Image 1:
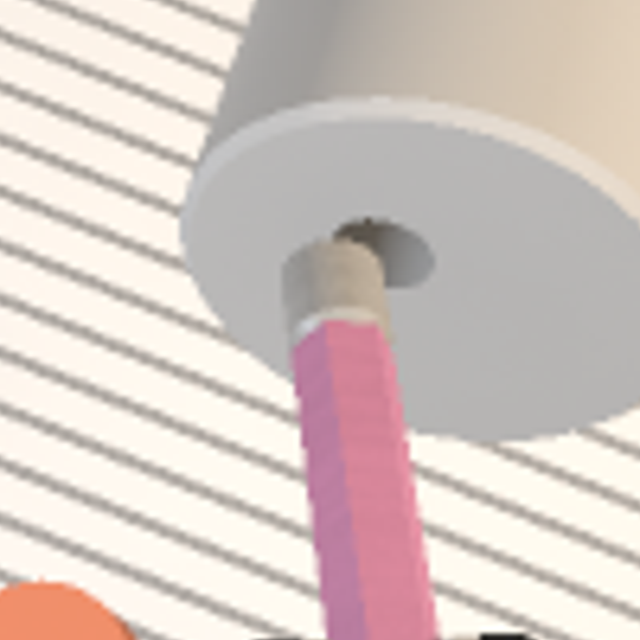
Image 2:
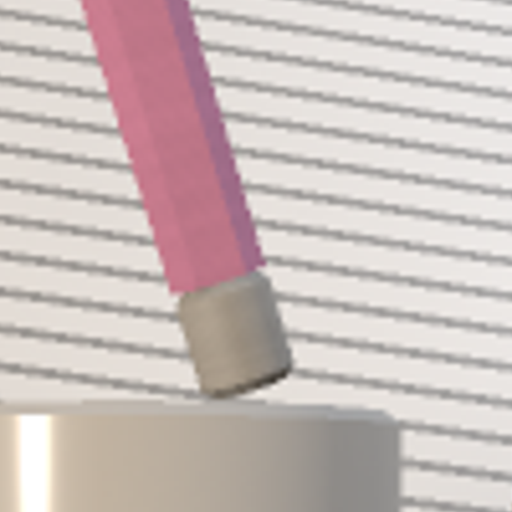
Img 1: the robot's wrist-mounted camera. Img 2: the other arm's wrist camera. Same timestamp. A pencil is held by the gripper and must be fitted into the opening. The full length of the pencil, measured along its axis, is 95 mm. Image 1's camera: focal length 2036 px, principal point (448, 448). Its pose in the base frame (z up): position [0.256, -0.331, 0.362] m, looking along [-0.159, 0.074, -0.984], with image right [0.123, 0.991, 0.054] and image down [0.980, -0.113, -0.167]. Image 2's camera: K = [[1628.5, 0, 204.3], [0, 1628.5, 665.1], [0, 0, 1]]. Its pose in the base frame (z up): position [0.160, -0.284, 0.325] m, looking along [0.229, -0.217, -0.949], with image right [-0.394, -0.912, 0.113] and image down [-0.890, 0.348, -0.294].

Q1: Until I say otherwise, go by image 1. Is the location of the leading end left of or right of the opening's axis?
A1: left
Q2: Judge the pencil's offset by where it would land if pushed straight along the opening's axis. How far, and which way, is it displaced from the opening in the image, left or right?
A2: 3.9 mm left
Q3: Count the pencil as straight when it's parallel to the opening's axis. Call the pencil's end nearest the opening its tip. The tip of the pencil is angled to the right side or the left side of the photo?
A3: It is angled to the left side.
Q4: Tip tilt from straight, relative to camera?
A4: 8° away from the camera.
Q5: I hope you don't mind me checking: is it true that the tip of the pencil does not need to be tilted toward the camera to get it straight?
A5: No
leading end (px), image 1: (329, 266)
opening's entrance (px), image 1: (382, 254)
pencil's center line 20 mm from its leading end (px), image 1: (356, 455)
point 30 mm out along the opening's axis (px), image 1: (297, 557)
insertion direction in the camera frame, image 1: [0.20, -0.81, 0.55]
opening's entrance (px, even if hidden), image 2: (206, 412)
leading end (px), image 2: (251, 387)
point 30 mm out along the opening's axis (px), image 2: (207, 54)
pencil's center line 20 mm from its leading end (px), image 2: (181, 158)
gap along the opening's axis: 2.2 mm
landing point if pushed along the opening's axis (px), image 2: (250, 413)
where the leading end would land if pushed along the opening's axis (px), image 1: (335, 246)
